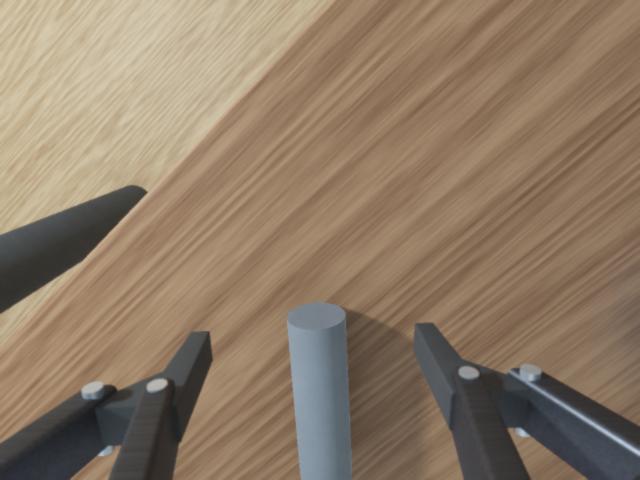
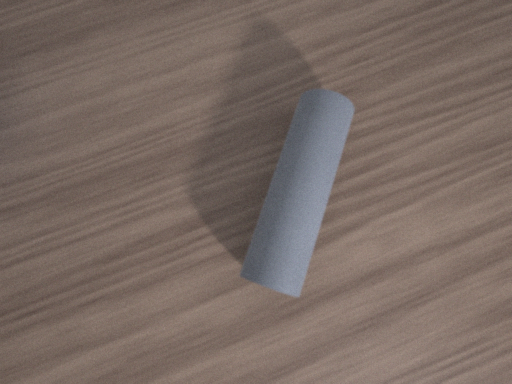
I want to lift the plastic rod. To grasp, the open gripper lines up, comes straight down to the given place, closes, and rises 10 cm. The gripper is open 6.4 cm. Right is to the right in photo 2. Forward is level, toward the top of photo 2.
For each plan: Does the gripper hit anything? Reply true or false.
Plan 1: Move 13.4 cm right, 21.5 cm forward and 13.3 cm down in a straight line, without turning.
false
